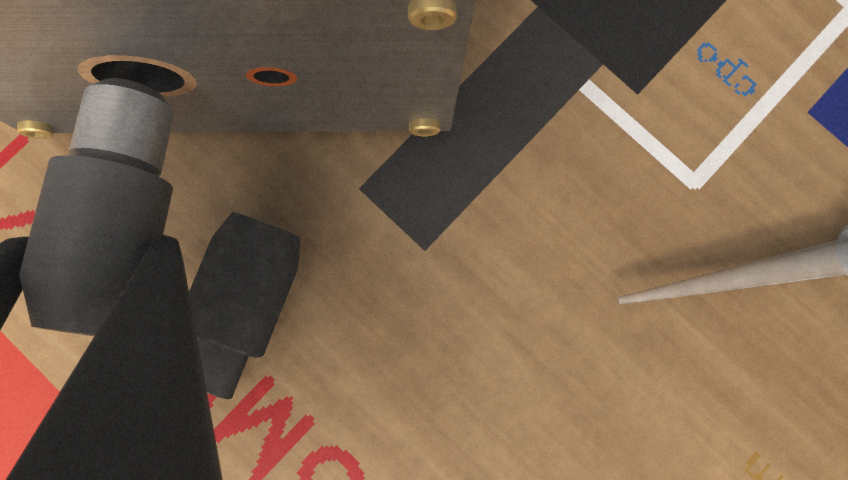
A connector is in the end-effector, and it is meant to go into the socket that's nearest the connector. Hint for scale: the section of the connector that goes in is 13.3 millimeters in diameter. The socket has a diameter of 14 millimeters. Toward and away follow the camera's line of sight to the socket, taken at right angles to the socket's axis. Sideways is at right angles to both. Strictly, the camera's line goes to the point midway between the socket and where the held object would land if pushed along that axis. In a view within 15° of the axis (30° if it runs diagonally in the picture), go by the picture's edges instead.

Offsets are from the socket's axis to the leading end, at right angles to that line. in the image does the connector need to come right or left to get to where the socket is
right
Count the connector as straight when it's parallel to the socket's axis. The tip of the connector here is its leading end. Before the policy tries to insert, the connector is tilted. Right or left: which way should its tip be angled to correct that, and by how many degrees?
Left, 9 degrees
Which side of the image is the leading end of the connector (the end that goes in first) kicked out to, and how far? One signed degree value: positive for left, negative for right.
-9°
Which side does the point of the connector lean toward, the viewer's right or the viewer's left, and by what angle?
The viewer's right, 9°
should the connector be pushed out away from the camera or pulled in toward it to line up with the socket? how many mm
pushed out away from the camera, 1.6 mm
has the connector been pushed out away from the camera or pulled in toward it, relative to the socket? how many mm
pulled in toward the camera, 1.6 mm
